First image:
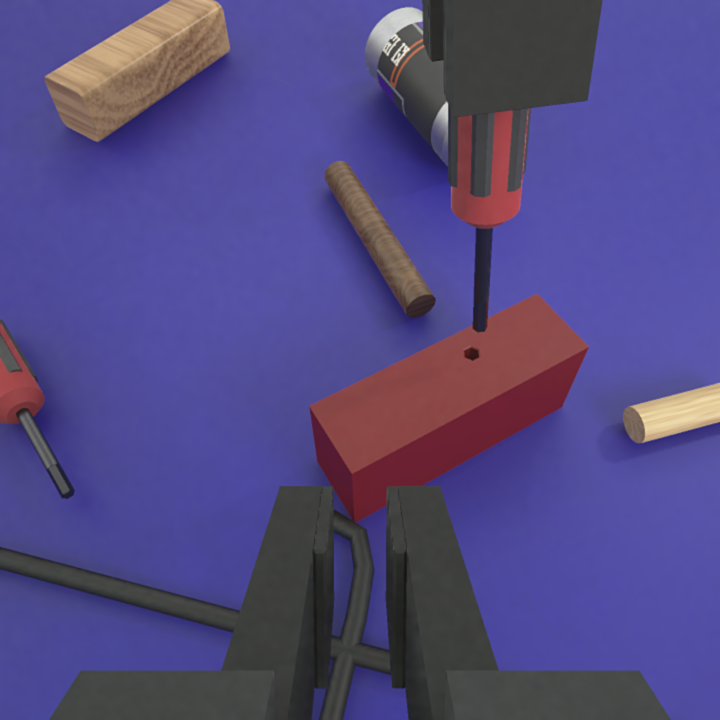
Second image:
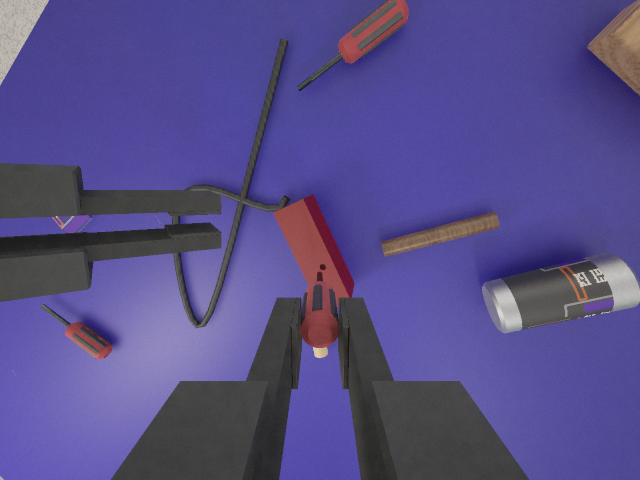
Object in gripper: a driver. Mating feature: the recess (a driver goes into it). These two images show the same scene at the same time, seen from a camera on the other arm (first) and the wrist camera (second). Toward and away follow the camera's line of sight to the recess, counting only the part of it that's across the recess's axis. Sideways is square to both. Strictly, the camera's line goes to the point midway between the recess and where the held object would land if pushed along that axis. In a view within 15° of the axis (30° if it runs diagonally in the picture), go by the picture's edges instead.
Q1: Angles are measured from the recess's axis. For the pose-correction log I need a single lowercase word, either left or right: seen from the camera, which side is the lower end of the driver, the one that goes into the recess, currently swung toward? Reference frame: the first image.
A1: right

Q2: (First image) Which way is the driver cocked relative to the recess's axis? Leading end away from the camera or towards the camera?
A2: towards

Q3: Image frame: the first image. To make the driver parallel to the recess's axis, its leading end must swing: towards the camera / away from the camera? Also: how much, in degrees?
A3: 9° away
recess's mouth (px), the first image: (471, 353)
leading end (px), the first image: (479, 328)
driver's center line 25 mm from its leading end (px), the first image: (483, 247)
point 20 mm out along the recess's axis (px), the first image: (481, 304)
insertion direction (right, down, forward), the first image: [0.01, 0.58, 0.82]
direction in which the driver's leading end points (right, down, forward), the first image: [0.09, 0.71, 0.70]
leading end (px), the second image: (319, 274)
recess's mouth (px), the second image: (322, 267)
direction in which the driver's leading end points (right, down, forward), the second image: [0.00, -0.18, 0.98]
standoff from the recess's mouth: 10.5 mm
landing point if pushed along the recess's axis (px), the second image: (322, 268)
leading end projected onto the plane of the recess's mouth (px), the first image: (474, 352)
